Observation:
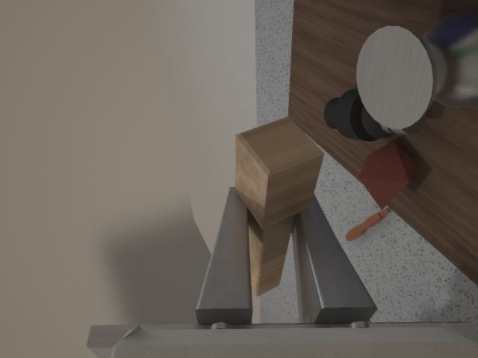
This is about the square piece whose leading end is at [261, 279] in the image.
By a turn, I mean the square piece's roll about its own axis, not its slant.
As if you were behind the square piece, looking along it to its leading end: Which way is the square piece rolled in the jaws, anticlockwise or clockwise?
anticlockwise
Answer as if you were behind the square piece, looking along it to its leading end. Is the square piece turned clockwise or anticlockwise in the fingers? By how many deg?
anticlockwise, 27 degrees
